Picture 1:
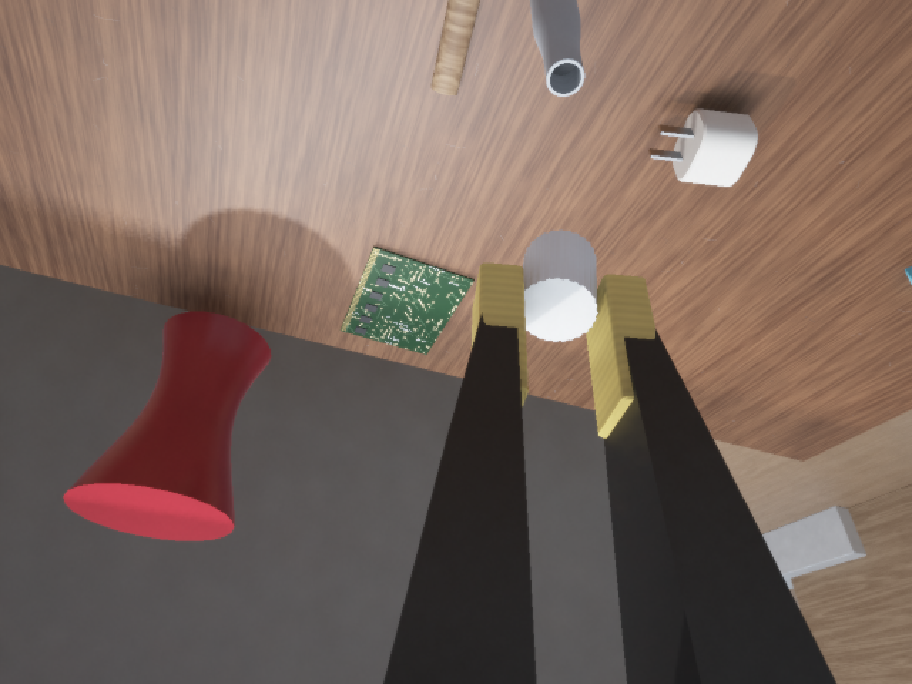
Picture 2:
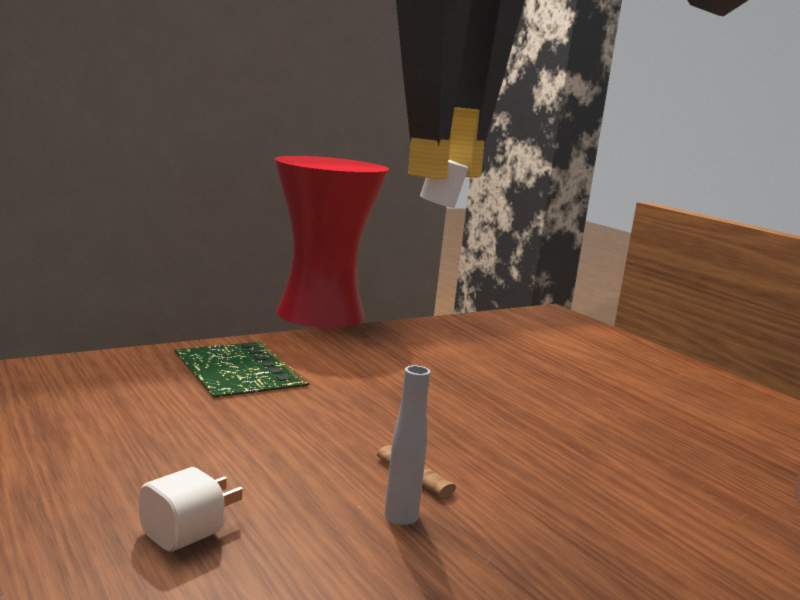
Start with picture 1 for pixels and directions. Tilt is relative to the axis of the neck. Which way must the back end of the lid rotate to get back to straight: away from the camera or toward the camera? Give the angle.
Away from the camera, 11.6°
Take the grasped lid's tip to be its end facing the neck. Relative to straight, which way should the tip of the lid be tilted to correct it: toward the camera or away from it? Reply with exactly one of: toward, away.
toward
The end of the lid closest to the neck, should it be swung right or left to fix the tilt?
It should be swung left.
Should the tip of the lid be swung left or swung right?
It should be swung left.
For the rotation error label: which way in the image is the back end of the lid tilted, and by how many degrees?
Left, 4.8°
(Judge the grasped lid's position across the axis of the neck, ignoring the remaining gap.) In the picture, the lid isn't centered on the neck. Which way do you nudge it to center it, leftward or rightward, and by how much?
Rightward, 8 mm
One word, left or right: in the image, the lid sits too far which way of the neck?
left
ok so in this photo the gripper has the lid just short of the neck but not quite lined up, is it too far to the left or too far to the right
too far to the left
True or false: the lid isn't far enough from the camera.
False
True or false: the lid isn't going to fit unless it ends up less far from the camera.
True
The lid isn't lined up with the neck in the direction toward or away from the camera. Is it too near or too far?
Too far
